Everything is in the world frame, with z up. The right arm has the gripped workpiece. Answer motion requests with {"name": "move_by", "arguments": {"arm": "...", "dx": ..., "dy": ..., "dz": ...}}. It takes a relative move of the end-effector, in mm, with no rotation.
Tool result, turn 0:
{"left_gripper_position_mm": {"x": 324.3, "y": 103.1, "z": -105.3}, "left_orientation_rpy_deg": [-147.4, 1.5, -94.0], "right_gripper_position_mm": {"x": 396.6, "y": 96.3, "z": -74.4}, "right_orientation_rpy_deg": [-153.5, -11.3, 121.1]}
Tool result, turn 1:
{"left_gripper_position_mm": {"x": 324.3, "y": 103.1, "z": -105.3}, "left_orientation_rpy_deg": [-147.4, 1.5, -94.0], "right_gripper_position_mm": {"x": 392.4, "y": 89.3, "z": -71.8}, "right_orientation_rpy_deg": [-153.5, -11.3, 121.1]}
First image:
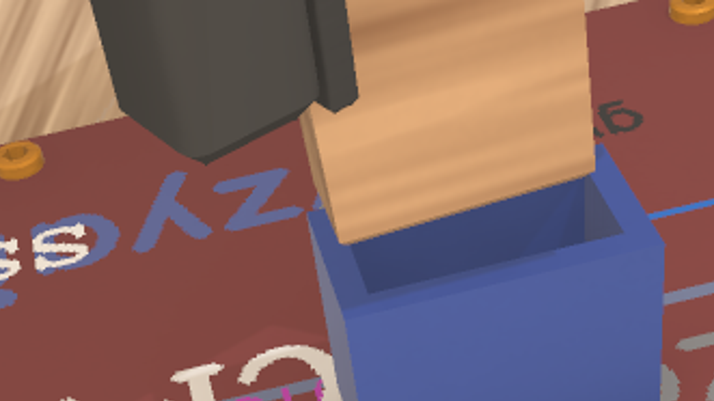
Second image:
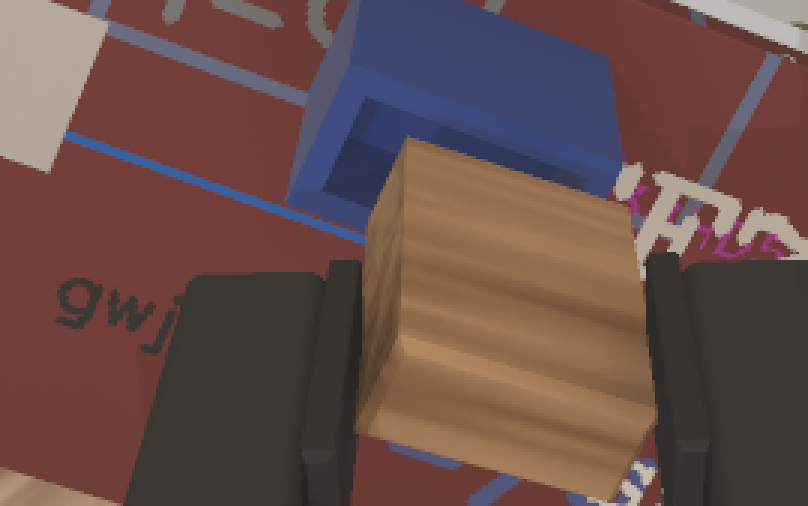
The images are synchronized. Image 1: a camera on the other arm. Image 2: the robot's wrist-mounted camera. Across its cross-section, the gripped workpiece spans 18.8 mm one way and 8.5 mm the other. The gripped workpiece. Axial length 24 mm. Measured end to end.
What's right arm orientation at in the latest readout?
[-153.5, -11.3, 121.1]
